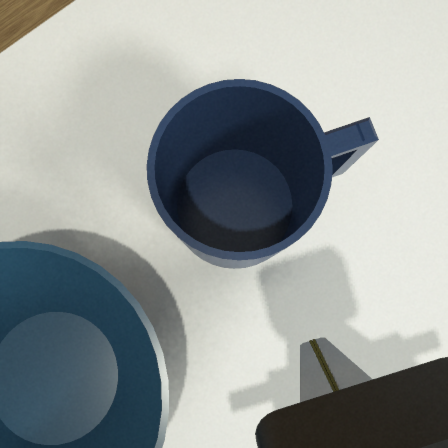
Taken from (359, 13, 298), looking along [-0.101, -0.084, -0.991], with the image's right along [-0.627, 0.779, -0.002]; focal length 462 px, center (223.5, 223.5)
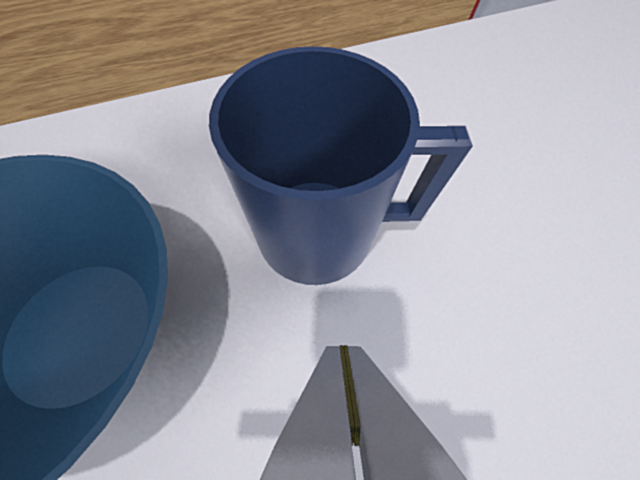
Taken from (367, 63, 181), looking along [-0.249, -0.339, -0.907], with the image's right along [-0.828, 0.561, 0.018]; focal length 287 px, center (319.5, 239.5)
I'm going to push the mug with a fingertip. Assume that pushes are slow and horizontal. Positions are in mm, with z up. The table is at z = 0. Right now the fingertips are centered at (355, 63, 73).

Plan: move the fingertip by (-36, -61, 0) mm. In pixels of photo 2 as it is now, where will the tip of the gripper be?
(327, 185)

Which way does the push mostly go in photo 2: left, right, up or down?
up

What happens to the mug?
It slides along with almost no turn.
